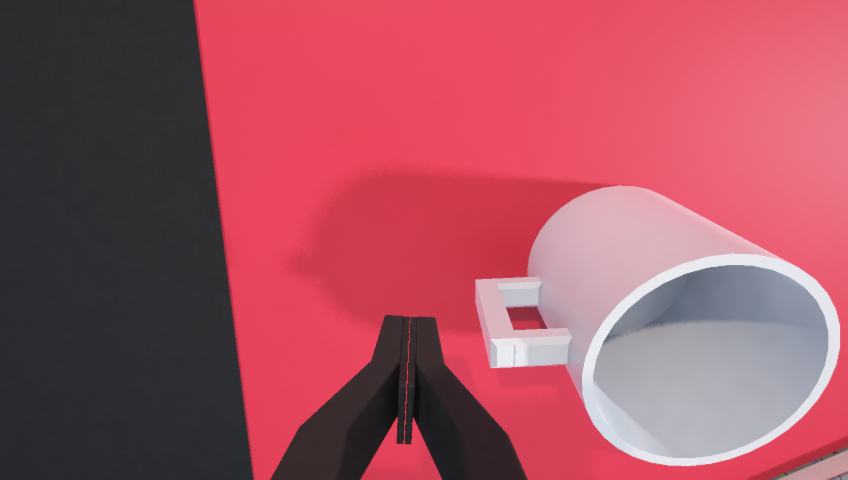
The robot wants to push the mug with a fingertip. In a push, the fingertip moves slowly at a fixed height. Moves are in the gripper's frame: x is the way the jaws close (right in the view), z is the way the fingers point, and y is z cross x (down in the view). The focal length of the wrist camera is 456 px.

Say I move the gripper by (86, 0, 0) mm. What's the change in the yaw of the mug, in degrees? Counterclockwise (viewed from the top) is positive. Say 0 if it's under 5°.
0

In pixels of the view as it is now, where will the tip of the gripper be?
(663, 354)

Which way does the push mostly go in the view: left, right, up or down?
right

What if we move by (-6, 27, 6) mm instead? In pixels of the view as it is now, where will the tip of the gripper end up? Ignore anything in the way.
(390, 392)

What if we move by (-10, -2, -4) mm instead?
(378, 344)
